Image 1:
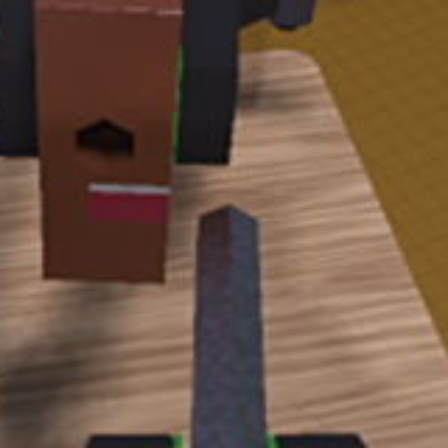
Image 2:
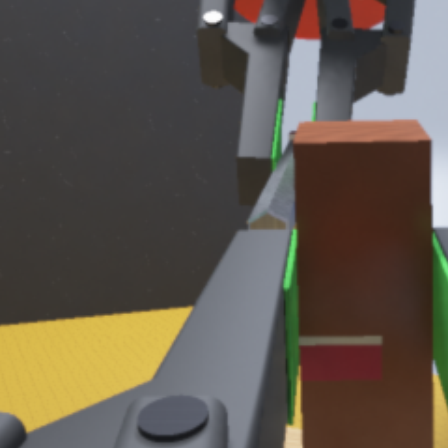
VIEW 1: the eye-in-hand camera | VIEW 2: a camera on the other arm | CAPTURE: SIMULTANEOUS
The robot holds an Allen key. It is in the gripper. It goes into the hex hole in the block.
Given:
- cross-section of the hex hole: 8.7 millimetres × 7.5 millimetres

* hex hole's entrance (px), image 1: (104, 147)
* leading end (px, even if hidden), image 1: (226, 228)
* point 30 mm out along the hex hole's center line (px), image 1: (89, 311)
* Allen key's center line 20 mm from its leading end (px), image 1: (227, 350)
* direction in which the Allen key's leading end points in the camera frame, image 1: [0.06, -0.62, 0.78]
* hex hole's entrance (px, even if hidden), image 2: (361, 248)
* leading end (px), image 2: (268, 232)
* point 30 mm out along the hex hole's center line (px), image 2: (355, 194)
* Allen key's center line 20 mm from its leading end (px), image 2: (281, 200)
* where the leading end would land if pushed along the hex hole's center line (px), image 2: (260, 261)
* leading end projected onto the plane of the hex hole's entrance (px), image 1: (222, 163)
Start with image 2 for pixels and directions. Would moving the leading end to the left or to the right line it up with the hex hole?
right
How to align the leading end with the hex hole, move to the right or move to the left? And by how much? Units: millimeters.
14.7 mm right
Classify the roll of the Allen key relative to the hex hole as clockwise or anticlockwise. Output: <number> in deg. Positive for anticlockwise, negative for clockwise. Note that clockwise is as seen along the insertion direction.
-1
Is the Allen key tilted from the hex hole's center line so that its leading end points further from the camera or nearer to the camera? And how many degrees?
0°
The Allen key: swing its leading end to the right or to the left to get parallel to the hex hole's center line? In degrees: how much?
2° right
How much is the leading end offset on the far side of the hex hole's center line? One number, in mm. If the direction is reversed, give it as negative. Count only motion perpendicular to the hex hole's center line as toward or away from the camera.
3.3
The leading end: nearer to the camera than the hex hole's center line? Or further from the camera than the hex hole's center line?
further
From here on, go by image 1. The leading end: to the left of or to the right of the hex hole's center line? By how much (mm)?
14.9 mm right
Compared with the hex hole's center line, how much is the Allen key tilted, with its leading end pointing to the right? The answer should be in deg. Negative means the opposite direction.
2
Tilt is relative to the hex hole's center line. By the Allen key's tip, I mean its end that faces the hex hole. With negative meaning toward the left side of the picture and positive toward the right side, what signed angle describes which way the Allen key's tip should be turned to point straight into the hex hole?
-2°
